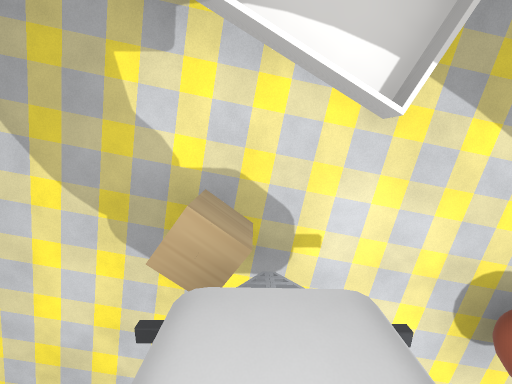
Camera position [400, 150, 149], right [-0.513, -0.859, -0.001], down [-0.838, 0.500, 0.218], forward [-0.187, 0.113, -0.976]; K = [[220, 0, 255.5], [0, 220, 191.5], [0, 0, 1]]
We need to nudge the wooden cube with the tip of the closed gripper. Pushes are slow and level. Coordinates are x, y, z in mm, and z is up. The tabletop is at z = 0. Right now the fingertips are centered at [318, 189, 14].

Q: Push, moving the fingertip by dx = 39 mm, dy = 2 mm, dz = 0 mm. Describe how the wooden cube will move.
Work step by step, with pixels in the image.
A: The push goes from [268, 277] to [235, 232].
In the image, it goes mostly up.
The center of mass is at [206, 240]. Projected to the push's height, it's at [209, 236].
The push's line passes right of the center of mass.
Pushing up, right of the center of mass, turns it counterclockwise.
Answer: It slides, and turns counterclockwise by about 20° (seen from above).

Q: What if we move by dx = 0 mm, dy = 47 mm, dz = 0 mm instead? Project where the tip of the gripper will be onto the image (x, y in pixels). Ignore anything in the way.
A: [211, 307]
